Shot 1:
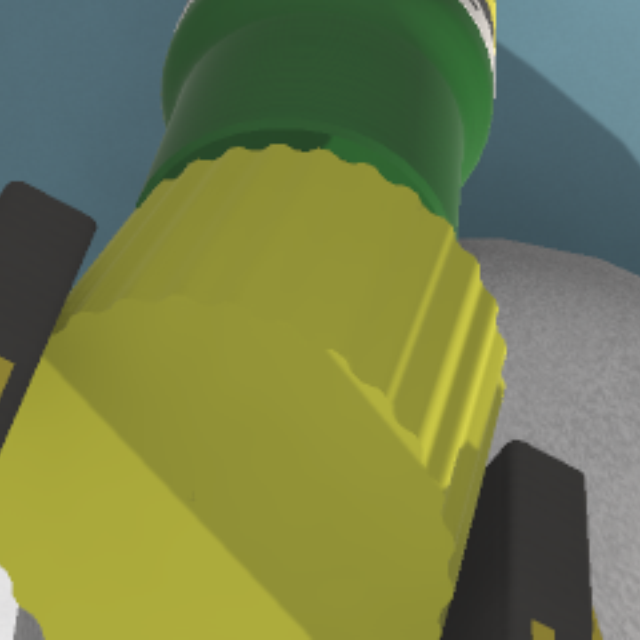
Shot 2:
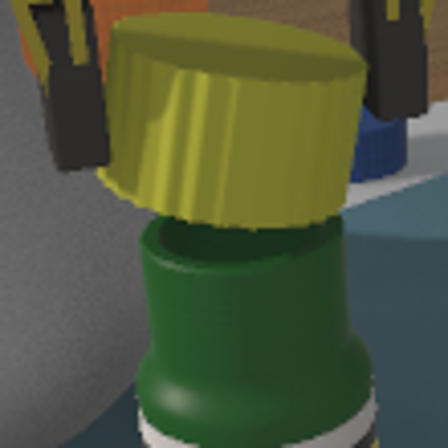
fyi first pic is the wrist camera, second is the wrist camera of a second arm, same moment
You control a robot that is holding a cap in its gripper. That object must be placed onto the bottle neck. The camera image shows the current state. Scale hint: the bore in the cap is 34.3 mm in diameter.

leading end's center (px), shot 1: (301, 337)
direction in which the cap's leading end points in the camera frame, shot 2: [-0.14, 0.93, 0.34]
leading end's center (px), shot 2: (222, 180)
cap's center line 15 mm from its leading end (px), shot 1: (242, 454)
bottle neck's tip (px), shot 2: (241, 227)
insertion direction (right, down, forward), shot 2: [0.07, 0.92, 0.38]
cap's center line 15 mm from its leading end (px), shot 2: (234, 90)
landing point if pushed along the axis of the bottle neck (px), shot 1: (314, 270)
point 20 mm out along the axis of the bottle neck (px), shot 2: (230, 110)

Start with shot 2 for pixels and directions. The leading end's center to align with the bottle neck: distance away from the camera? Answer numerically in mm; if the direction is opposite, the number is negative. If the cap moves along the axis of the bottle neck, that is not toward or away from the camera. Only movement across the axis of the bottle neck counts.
1
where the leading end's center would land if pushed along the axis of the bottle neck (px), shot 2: (226, 230)
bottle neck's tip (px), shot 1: (291, 261)

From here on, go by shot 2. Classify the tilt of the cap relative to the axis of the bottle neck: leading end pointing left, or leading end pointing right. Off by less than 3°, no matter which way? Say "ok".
left
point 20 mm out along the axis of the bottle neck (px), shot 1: (253, 429)

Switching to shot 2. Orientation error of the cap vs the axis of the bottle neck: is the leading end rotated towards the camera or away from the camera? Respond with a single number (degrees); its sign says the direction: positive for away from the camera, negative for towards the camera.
-1
